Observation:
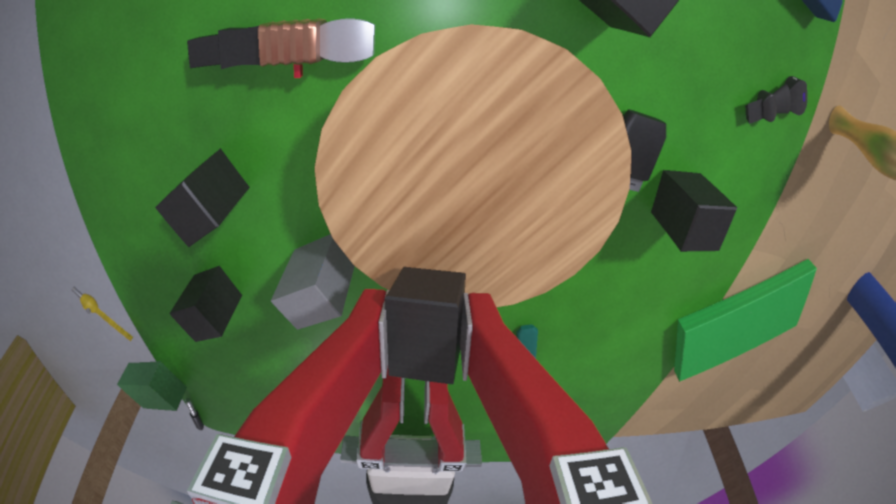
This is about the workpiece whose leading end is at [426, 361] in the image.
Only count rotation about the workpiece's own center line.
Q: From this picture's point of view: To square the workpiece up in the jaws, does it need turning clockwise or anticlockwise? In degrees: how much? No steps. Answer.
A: 9.6° anticlockwise
